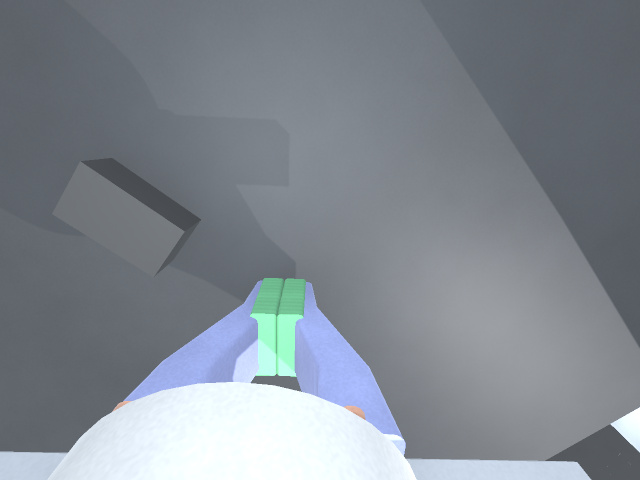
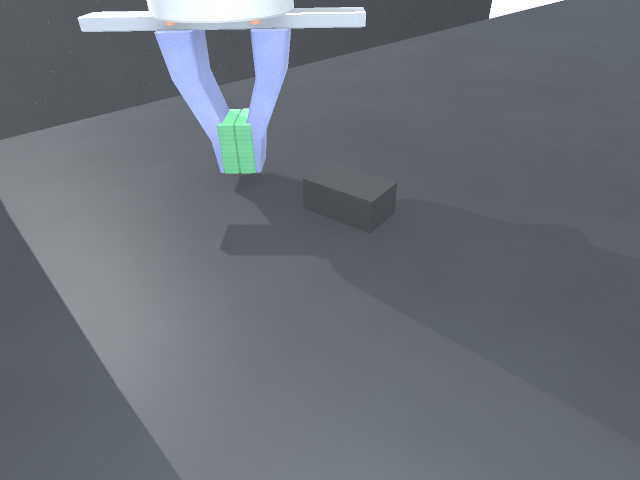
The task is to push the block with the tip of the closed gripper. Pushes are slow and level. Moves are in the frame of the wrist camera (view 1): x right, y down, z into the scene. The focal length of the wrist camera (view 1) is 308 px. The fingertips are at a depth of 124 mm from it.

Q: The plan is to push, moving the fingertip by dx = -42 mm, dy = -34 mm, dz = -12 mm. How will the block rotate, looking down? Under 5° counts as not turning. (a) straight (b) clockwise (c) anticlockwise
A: c
